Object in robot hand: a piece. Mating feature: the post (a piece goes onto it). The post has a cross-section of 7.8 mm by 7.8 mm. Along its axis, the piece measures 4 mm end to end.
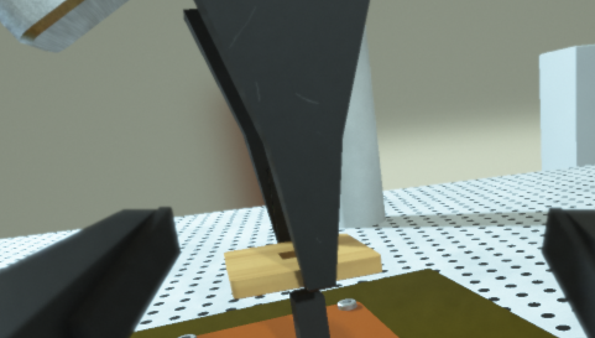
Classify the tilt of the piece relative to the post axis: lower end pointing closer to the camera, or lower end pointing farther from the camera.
Closer
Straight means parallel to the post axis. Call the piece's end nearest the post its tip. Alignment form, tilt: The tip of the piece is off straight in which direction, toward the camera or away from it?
The tip is off straight by 2° toward the camera.
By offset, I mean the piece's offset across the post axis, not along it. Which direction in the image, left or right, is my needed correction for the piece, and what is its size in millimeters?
Right, 1.0 mm
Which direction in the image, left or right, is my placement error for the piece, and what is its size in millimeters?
Left, 1.0 mm
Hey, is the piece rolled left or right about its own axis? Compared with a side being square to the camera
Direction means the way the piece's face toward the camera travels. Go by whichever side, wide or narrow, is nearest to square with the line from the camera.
Right
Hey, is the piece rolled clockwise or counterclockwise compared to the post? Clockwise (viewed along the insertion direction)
Clockwise
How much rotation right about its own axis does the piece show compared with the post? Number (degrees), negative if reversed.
-2
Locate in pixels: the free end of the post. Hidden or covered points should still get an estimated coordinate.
(305, 290)
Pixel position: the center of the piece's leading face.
(298, 269)
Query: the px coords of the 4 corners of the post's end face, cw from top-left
(293, 290), (313, 285), (318, 291), (297, 295)
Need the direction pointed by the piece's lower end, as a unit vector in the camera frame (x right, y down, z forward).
[0.10, 0.96, 0.25]
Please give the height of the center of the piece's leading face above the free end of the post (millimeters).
6.0
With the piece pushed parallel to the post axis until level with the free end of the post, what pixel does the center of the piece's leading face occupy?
(302, 291)
